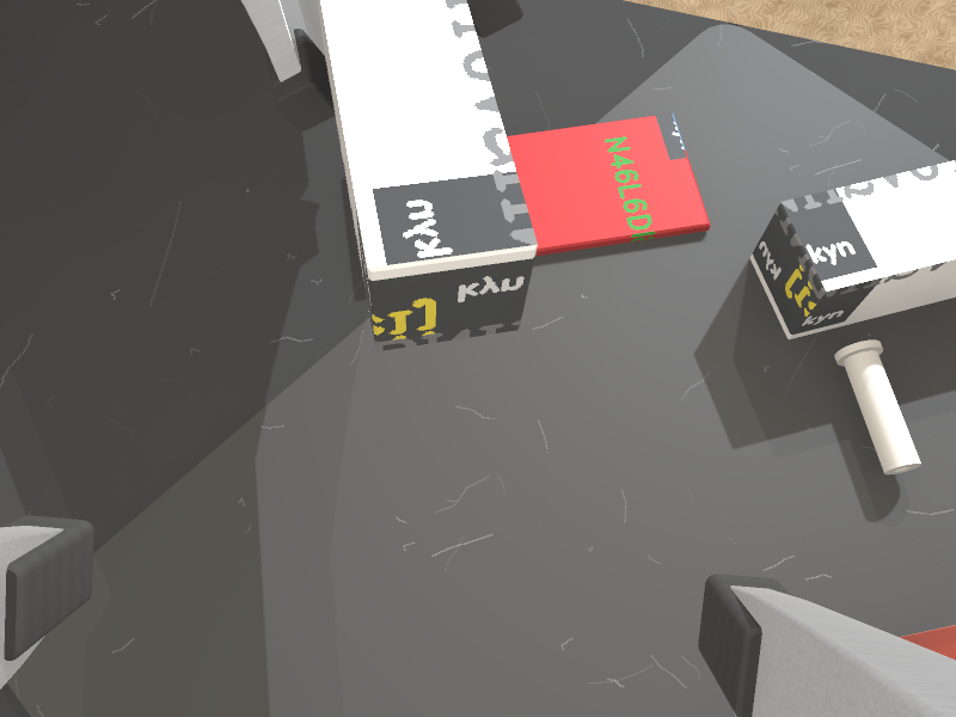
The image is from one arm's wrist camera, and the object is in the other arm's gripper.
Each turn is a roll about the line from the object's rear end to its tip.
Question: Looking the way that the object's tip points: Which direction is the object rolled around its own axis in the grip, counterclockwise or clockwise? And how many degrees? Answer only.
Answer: Counterclockwise, 26°

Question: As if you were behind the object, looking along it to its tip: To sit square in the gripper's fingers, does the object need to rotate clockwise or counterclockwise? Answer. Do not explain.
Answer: Clockwise

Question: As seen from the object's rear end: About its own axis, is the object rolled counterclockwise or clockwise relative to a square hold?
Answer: Counterclockwise

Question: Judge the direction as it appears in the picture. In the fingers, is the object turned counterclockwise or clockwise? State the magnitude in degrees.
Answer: Clockwise, 26°
